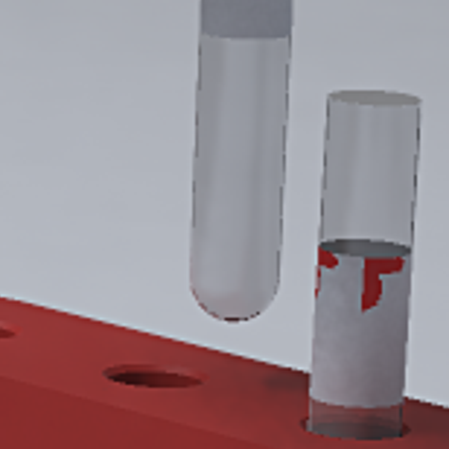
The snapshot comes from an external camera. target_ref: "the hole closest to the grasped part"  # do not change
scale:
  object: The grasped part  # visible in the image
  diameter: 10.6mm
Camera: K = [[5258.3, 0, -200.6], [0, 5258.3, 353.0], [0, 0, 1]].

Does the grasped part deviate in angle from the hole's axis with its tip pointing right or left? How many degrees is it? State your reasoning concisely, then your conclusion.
Tip at (232, 319)
30 mm back along its center line: (243, 68)
If it were straight, that would be at (246, 66)
The difference has a component of 2.9 px left
At about 8.68 px/mm, that's 2.9 / 8.68 = 0.3 mm
Its tail end leans asin(0.3 / 30) = 1° that way, so its tip points right
=> 1 deg right

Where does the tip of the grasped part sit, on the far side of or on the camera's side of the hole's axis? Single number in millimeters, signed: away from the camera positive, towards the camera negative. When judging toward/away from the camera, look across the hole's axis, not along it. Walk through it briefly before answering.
Tip at (232, 319), hole at (156, 375)
Gap along the axis ≈ 7.9 mm
Pushed straight in, it lands at (228, 385)
Its miss has a component of 5.6 px towards the camera
Scale that way ≈ 1.84 px/mm
Offset = 5.6 / 1.84 = 3.0 mm
=> -3.0
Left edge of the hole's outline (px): (108, 373)
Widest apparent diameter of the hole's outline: 95 px
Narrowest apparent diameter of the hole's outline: 21 px
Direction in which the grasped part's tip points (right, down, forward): [-0.02, 0.97, 0.25]
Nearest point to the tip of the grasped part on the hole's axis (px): (159, 310)
